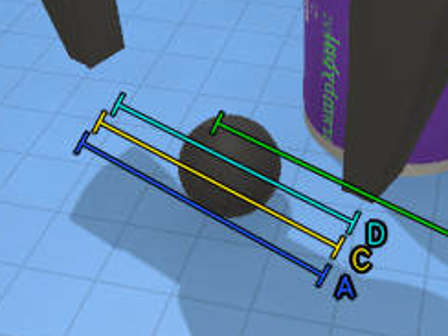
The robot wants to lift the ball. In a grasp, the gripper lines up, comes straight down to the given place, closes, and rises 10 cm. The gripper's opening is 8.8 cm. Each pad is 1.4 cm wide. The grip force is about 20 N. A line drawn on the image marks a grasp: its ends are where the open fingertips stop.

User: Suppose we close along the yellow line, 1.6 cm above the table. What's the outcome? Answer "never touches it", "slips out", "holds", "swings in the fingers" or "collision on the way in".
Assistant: holds
